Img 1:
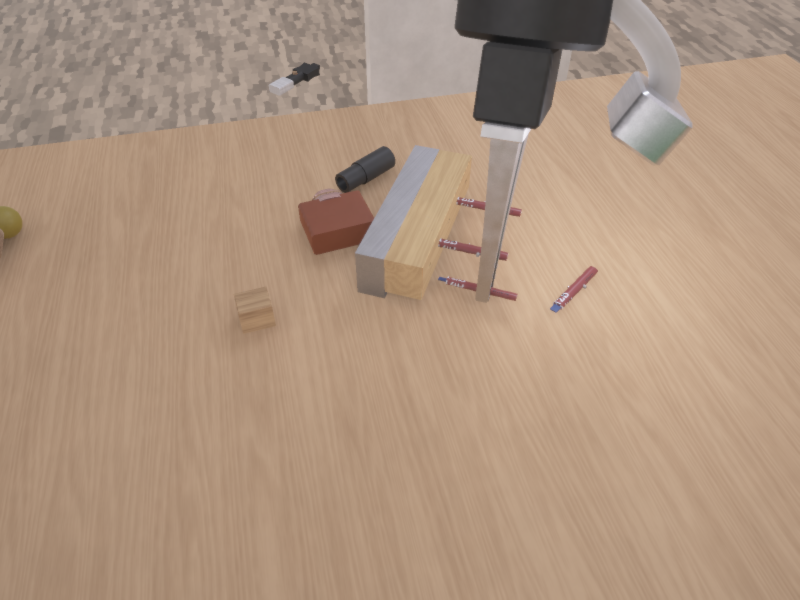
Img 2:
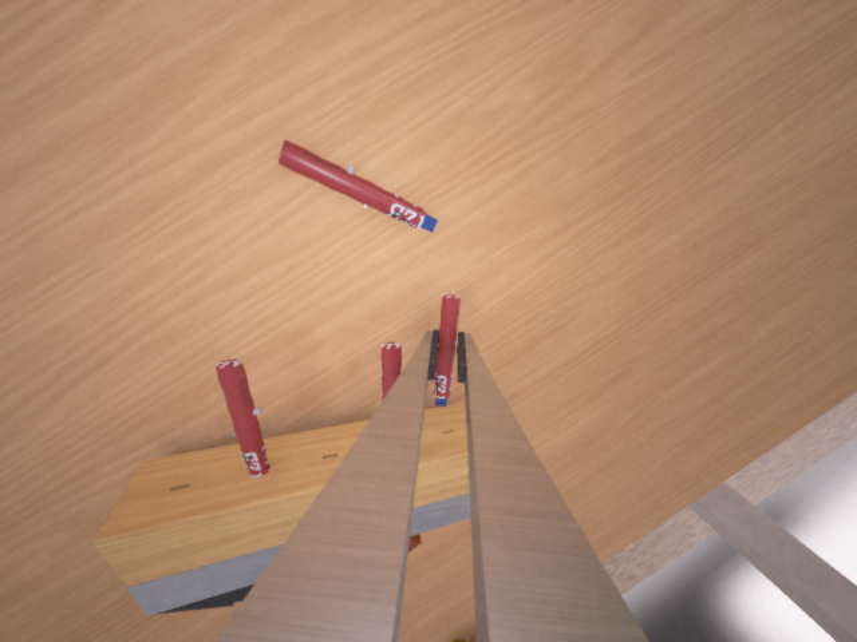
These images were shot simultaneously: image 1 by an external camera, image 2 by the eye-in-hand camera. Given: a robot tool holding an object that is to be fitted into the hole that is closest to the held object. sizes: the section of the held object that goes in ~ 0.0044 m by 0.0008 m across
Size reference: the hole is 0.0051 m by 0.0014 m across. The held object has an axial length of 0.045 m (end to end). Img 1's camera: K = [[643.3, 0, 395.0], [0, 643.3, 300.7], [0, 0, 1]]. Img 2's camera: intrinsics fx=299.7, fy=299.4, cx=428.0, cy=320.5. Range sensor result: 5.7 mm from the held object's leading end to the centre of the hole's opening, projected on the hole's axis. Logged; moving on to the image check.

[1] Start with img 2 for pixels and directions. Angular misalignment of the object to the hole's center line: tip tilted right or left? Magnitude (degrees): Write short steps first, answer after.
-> Tip at (440, 405)
30 mm back along its center line: (447, 337)
If it were straight, that would be at (446, 338)
The difference has a component of 1.0 px right
At about 2.88 px/mm, that's 1.0 / 2.88 = 0.3 mm
Its tail end leans asin(0.3 / 30) = 1° that way, so its tip points left
Answer: 1° left

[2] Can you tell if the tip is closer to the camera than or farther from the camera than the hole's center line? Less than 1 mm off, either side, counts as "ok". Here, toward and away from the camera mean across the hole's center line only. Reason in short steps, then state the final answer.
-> Img 2: tip at (440, 405), hole at (447, 431)
Img 1: tip at (438, 278), hole at (429, 265)
Let g be the gap along the axis, d the offset away from img 2's camera, and s the offset to the right in img 2
s ≈ -3.6 mm
In img 2 it looks 9.3 mm out along the axis: 0.7 g + 0.72 d + 0.02 s = 9.3
In img 1 it looks 6.6 mm out along the axis: 0.98 g + 0.06 d - 0.17 s = 6.6
Solving: g = 5.6 mm, d = 7.5 mm
Answer: Farther

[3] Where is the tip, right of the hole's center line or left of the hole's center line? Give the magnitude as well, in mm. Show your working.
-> Tip at (440, 405), hole at (447, 431)
Gap along the axis ≈ 5.7 mm
Pushed straight in, it lands at (439, 416)
Its miss has a component of 9.3 px left
Scale that way ≈ 2.59 px/mm
Offset = 9.3 / 2.59 = 3.6 mm
Answer: 3.6 mm left
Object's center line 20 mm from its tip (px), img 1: (472, 286)
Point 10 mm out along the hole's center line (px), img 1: (446, 269)
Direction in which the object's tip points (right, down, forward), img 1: [-0.94, -0.24, 0.22]
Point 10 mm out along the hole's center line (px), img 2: (449, 411)
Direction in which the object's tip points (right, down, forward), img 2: [-0.06, 0.91, 0.42]
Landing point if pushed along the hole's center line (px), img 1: (429, 276)

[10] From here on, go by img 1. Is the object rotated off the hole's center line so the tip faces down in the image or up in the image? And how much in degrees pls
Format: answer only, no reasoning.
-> 1° up
